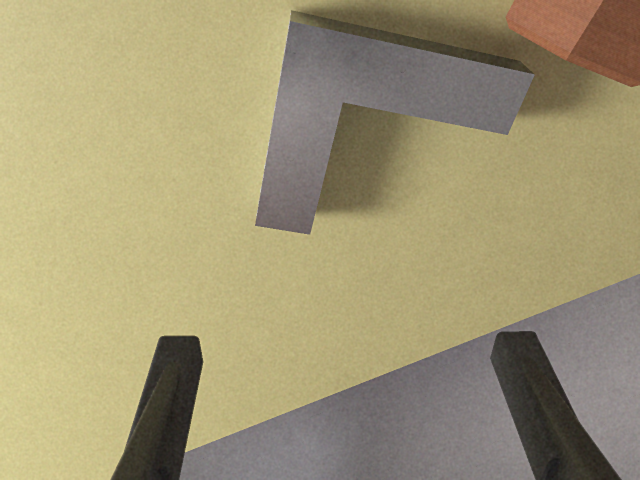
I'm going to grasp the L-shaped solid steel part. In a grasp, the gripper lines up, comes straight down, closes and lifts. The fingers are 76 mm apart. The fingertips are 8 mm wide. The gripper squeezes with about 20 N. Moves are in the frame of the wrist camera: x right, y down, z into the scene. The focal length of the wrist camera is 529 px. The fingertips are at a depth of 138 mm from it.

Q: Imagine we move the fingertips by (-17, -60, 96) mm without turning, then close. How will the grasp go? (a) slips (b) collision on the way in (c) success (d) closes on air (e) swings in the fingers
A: d

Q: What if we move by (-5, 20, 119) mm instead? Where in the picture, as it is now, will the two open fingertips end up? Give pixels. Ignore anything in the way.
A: (246, 339) and (403, 337)

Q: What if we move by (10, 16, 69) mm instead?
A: (267, 355) and (460, 352)

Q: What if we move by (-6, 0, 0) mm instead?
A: (178, 349) and (469, 345)

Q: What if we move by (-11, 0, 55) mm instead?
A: (205, 318) and (413, 315)
